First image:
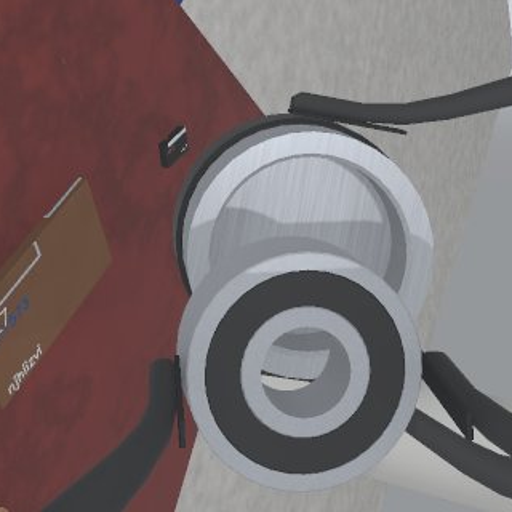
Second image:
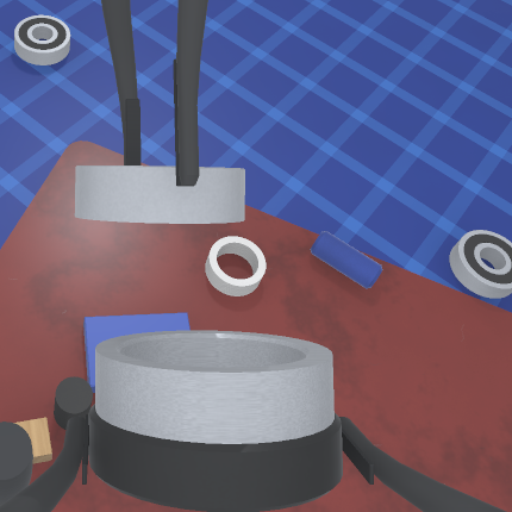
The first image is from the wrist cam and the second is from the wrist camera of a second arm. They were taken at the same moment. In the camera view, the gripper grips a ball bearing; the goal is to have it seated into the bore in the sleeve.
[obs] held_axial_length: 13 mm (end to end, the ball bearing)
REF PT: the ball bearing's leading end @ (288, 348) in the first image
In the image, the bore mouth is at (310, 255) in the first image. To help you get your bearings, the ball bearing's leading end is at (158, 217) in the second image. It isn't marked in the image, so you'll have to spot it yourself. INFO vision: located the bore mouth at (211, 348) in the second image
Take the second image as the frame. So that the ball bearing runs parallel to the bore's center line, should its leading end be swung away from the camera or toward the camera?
Toward

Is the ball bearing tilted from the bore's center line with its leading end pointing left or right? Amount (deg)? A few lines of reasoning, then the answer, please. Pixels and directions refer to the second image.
Leading end at (158, 217)
10 mm back along its center line: (159, 178)
If it were straight, that would be at (158, 178)
The difference has a component of 1.0 px right
At about 3.89 px/mm, that's 1.0 / 3.89 = 0.3 mm
Its rear end leans asin(0.3 / 10) = 2° that way, so its leading end points left
Answer: 2 degrees left

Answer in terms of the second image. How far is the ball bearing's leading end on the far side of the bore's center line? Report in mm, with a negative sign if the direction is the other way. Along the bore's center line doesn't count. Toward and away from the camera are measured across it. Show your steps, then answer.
The second image: leading end at (158, 217), bore at (211, 348)
The first image: leading end at (288, 348), bore at (310, 255)
Let g be the gap along the axis, d the offset away from the second image's camera, and s the offset to the right in the second image
s ≈ -12.6 mm
In the second image it looks 32.0 mm out along the axis: 0.99 g + 0.17 d + 0.01 s = 32.0
In the first image it looks 10.4 mm out along the axis: 0.31 g - 0.79 d - 0.52 s = 10.4
Solving: g = 31.2 mm, d = 7.4 mm
Answer: 7.4
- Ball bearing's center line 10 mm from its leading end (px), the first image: (301, 366)
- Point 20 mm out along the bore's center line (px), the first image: (331, 280)
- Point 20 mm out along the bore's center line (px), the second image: (210, 264)
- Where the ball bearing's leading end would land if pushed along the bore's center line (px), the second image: (159, 341)
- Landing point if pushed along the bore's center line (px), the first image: (262, 299)
